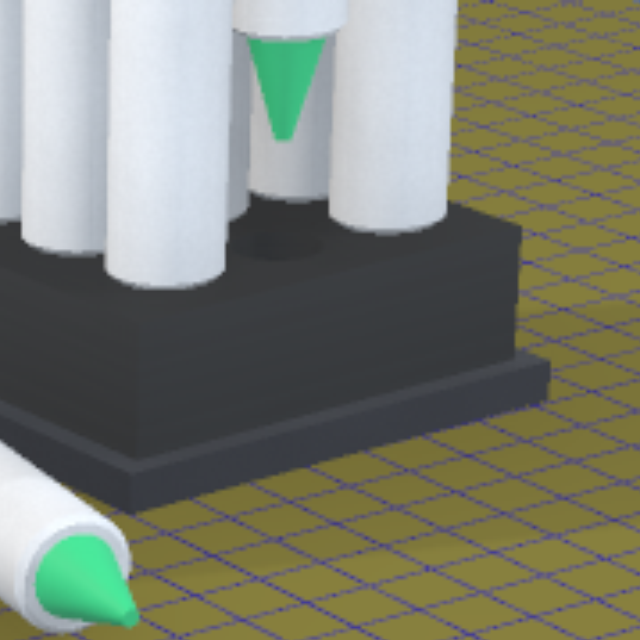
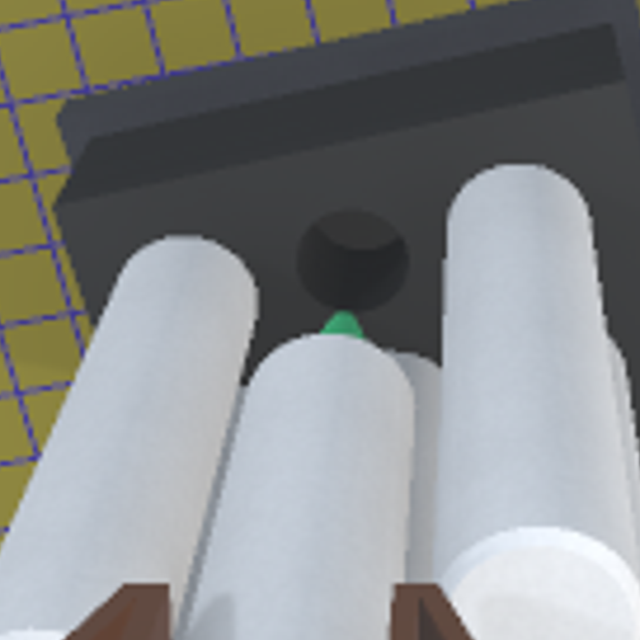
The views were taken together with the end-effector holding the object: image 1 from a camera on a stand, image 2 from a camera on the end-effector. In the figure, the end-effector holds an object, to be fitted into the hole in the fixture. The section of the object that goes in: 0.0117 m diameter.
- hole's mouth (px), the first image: x=277, y=245
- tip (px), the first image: x=282, y=139
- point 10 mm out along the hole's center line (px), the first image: x=279, y=177
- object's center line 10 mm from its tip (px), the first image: x=285, y=69
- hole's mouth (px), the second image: x=352, y=261
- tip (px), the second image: x=344, y=321
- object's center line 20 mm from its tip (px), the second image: x=327, y=427
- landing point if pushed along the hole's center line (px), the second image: x=354, y=252
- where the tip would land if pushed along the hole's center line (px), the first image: x=279, y=248
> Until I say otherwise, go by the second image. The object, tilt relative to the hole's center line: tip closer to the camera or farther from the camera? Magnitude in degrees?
0°
